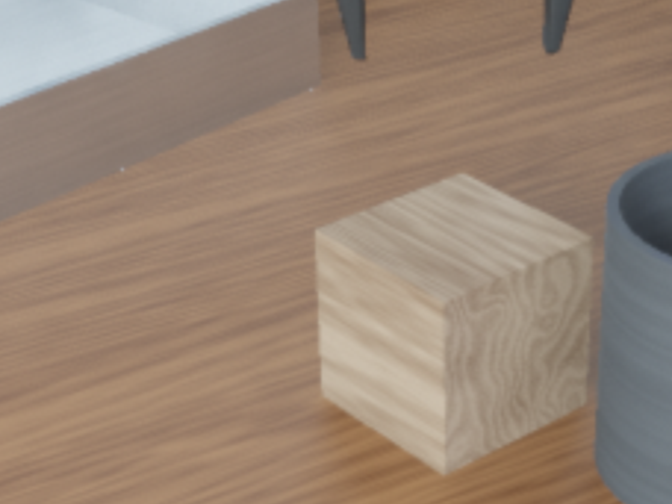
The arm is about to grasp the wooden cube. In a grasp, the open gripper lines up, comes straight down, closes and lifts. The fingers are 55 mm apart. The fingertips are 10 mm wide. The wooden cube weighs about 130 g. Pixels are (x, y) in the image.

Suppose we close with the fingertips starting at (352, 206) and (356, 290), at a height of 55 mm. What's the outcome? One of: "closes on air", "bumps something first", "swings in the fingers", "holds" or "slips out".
slips out
